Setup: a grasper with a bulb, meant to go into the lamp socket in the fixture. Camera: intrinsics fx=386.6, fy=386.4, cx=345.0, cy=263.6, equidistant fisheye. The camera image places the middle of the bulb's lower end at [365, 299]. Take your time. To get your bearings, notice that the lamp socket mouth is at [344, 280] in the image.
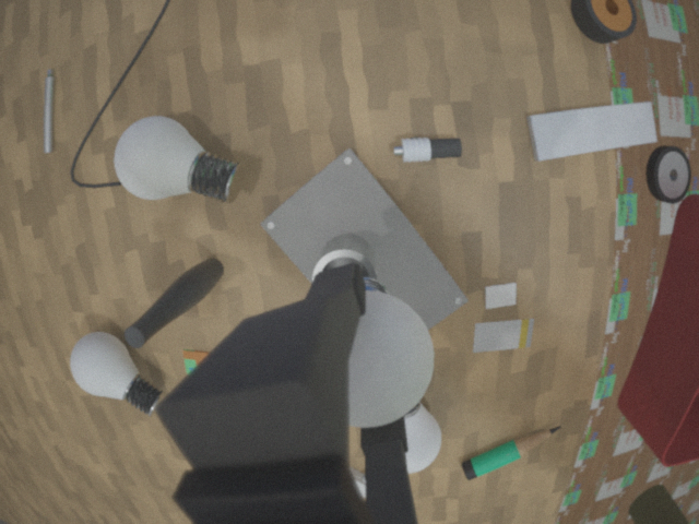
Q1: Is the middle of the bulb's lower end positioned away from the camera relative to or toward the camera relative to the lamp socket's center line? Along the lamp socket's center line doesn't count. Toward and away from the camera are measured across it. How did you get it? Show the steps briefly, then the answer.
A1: Leading end at [365, 299], lamp socket at [344, 280]
Gap along the axis ≈ 10.0 mm
Pushed straight in, it lands at [365, 292]
Its miss has a component of 10.3 px away from the camera
Scale that way ≈ 1.77 px/mm
Offset = 10.3 / 1.77 = 5.8 mm
Answer: Away
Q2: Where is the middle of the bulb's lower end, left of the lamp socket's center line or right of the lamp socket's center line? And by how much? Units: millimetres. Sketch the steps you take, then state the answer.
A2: Leading end at [365, 299], lamp socket at [344, 280]
Gap along the axis ≈ 10.0 mm
Pushed straight in, it lands at [365, 292]
Its miss has a component of 21.6 px right
Scale that way ≈ 1.88 px/mm
Offset = 21.6 / 1.88 = 11.5 mm
Answer: Right, 11.5 mm
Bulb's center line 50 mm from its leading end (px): [364, 349]
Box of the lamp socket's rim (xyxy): [319, 256, 369, 303]
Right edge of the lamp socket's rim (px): [369, 282]
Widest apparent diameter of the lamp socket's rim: 50 px
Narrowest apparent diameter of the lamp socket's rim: 47 px
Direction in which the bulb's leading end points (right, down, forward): [0.05, -0.30, 0.95]
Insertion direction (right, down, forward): [0.05, -0.29, 0.96]
